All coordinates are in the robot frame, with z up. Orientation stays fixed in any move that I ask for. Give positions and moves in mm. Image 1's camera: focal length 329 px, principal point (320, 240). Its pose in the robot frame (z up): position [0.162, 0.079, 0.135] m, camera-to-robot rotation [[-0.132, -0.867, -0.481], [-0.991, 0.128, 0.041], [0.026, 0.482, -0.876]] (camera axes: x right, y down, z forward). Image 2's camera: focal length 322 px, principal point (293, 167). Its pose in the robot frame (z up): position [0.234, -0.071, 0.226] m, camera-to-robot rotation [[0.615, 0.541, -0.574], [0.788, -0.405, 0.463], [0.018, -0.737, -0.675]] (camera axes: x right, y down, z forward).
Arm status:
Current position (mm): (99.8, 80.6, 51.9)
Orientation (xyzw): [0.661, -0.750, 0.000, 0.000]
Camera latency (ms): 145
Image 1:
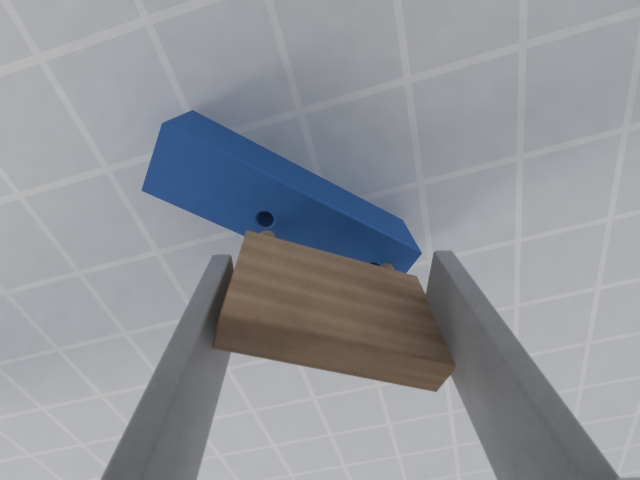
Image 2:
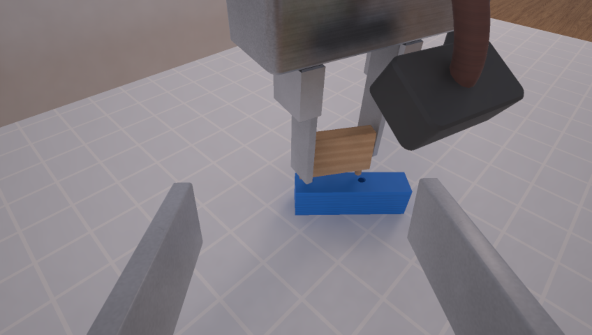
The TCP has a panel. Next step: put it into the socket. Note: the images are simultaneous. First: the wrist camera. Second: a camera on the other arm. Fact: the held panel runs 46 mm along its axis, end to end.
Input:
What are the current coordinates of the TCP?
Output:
(99.8, 80.6, 51.9)

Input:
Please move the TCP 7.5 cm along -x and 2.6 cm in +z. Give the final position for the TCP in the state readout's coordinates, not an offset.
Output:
(24.8, 80.6, 77.9)

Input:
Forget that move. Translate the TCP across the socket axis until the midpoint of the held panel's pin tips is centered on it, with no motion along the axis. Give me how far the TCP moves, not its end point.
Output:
(1.6, 2.3, 0.0)
